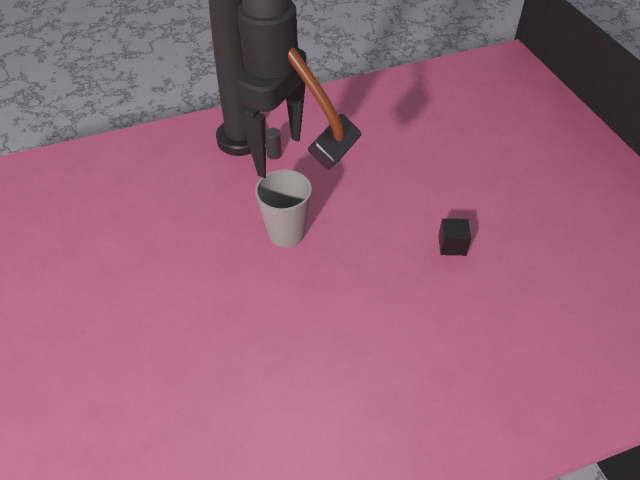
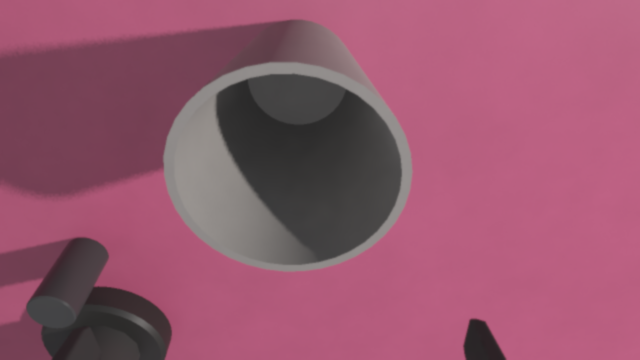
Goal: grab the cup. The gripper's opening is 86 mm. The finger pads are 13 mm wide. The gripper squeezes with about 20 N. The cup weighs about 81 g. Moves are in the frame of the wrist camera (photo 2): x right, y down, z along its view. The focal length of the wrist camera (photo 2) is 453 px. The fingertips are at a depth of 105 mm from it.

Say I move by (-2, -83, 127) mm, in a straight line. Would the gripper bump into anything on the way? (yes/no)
yes
